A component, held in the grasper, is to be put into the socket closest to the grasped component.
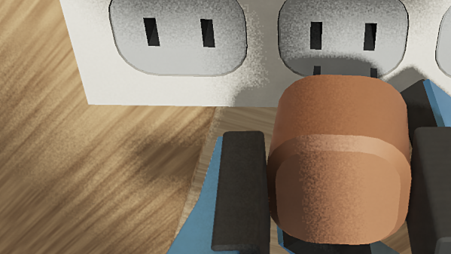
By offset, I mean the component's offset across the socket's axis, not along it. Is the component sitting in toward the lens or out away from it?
out
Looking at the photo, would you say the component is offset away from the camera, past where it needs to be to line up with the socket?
Yes
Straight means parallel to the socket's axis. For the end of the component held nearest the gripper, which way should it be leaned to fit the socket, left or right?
right
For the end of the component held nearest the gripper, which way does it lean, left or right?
left
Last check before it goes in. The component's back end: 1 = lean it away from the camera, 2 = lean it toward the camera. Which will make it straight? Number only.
1
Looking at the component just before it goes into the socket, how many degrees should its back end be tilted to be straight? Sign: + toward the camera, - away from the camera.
-3°
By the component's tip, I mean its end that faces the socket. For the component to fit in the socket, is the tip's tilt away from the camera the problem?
Yes
